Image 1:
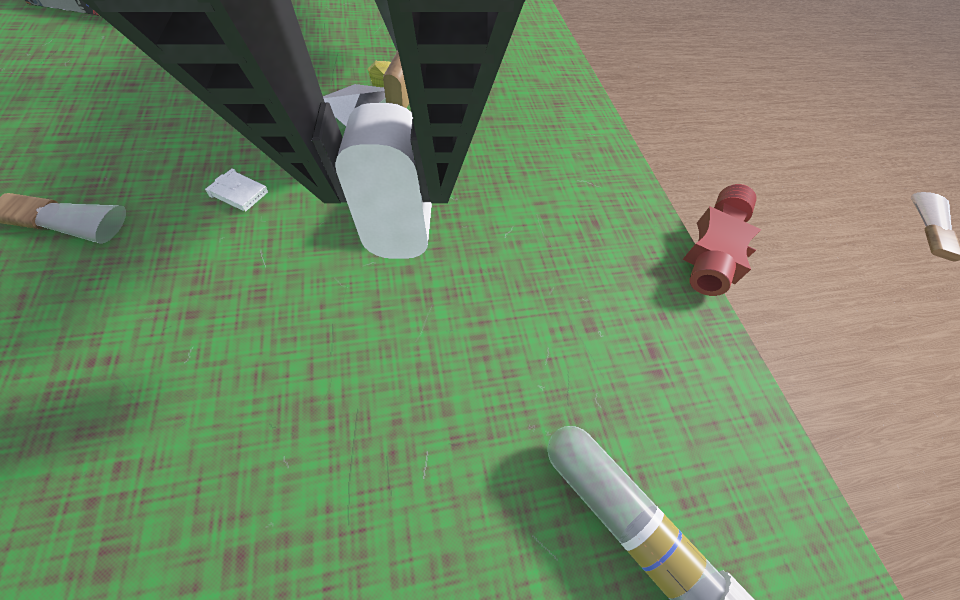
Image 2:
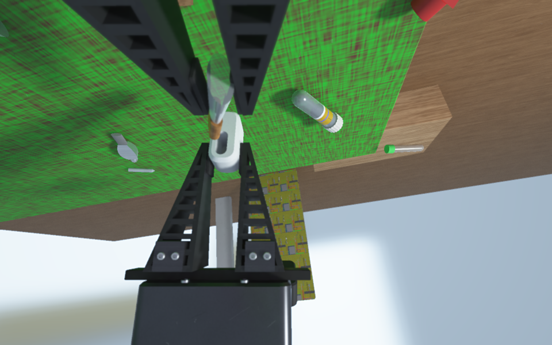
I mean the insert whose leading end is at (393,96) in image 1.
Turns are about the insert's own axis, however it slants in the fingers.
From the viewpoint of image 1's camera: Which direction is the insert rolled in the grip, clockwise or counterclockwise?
clockwise
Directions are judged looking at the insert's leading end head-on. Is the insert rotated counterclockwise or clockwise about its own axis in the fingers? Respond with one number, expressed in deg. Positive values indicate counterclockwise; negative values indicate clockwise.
-7
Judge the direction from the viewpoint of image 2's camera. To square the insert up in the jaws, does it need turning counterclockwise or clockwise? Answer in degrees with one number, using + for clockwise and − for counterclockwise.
7
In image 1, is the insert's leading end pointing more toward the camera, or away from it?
toward
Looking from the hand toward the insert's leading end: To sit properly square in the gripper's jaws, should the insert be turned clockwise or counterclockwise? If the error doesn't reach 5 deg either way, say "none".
clockwise
